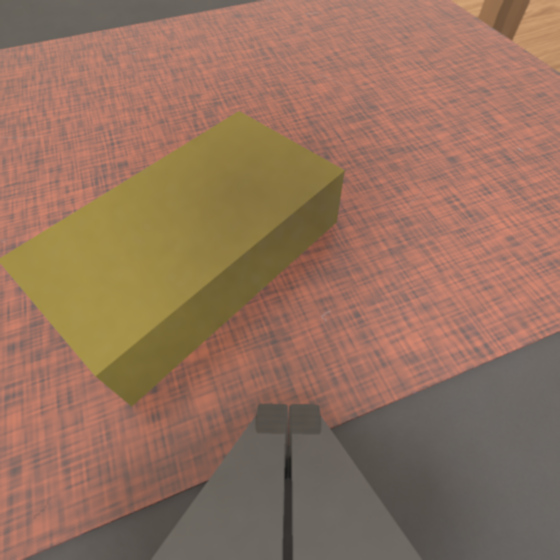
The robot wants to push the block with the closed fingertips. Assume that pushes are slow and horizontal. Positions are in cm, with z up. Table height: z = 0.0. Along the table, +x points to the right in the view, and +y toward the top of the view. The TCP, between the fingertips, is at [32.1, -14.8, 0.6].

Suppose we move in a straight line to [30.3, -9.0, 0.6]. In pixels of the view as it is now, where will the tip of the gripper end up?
[236, 255]

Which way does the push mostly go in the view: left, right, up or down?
up

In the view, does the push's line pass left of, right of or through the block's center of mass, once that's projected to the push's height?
Right of it

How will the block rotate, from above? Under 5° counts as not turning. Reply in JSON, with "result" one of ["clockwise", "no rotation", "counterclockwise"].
{"result": "counterclockwise"}
